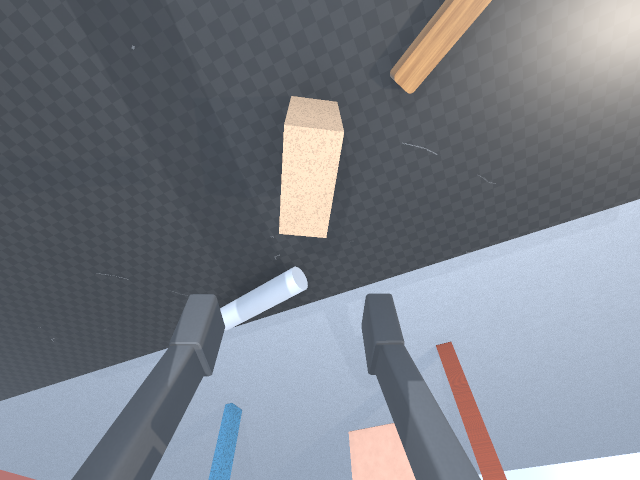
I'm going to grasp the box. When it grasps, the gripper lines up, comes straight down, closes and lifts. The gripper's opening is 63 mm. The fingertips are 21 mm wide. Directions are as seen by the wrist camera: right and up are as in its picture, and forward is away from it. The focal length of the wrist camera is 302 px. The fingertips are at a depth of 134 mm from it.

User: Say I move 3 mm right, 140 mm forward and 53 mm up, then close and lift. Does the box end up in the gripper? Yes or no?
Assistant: No
